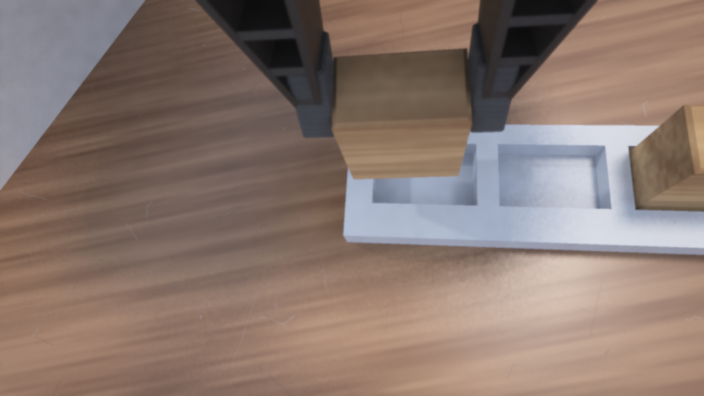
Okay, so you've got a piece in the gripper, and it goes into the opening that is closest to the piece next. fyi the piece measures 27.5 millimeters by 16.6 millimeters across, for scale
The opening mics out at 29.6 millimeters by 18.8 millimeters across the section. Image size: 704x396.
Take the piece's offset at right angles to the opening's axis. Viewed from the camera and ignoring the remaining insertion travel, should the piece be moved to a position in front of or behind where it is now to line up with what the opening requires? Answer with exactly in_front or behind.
in_front
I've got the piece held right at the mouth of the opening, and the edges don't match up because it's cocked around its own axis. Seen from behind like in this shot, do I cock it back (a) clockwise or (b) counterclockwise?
a
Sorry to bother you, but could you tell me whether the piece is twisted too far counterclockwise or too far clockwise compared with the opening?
Counterclockwise
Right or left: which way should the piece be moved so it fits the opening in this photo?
right
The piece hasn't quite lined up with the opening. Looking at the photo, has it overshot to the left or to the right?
It has overshot to the left.
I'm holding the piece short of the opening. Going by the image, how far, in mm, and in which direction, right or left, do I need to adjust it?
6 mm, right
